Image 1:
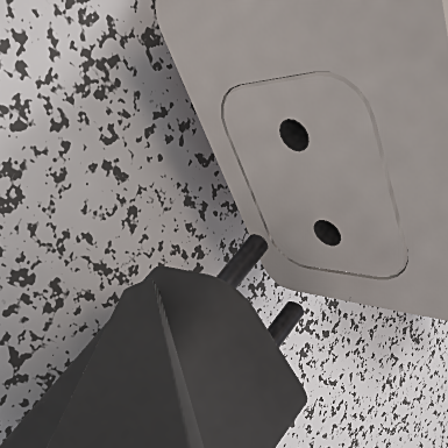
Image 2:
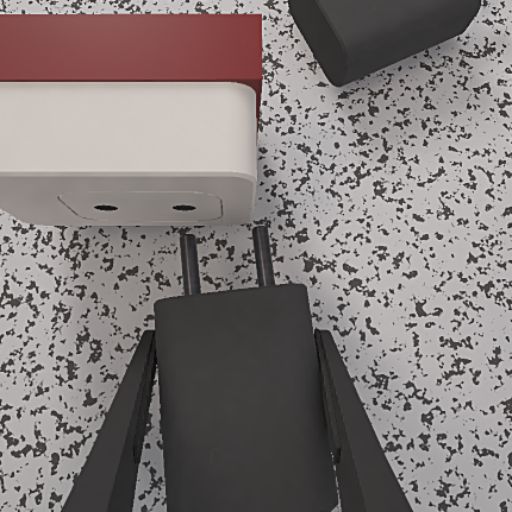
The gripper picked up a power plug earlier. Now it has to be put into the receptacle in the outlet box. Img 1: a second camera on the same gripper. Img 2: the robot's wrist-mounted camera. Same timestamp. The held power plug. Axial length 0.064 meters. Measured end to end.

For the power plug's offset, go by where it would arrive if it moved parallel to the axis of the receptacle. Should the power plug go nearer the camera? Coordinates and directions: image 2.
Yes
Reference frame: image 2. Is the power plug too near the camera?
No
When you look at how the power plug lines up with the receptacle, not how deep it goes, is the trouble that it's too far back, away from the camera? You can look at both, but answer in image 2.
Yes
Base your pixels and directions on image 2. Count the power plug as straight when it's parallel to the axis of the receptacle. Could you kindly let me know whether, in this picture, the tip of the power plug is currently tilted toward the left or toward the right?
The tip is tilted toward the left.
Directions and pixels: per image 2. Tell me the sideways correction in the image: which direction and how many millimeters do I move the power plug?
Left, 19.9 mm
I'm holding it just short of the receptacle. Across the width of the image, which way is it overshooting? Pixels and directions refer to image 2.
To the right.
